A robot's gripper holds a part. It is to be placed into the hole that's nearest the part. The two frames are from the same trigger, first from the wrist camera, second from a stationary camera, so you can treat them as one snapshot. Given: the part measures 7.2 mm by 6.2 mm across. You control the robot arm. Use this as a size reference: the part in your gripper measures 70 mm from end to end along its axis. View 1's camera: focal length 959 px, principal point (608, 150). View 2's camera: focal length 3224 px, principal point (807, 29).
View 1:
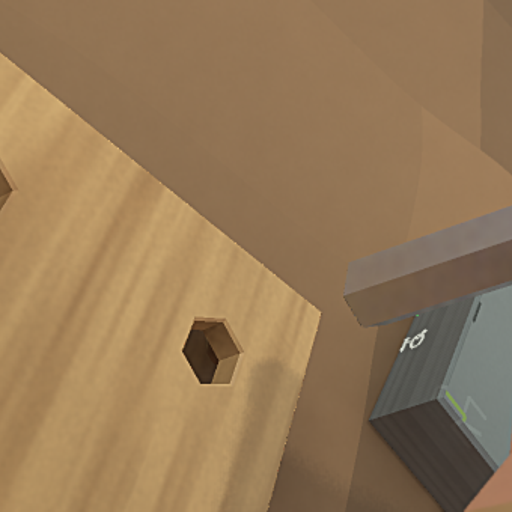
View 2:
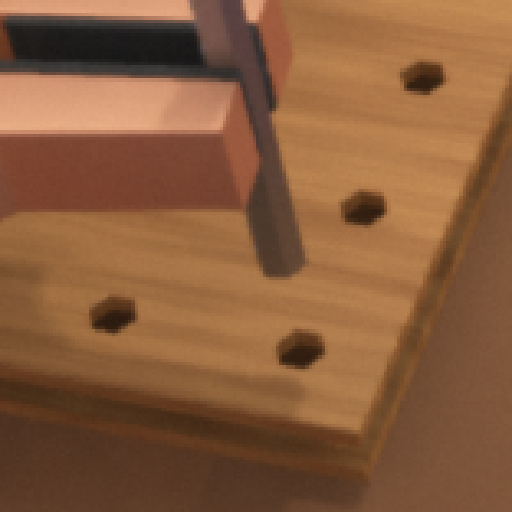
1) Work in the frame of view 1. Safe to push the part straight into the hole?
Not yet. Turn the part 7.3 degrees clockwise, as seen from its tail end. Then guide it straight in.
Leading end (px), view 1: (363, 295)
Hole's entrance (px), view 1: (214, 351)
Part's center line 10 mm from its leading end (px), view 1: (452, 265)
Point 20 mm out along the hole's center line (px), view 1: (372, 292)
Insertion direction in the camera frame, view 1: [-0.88, 0.35, 0.34]
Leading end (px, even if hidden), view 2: (282, 263)
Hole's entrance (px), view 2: (299, 348)
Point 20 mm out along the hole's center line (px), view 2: (281, 258)
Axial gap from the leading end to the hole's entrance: 19 mm
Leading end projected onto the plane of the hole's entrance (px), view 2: (300, 348)
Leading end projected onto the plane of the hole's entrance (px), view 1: (214, 350)
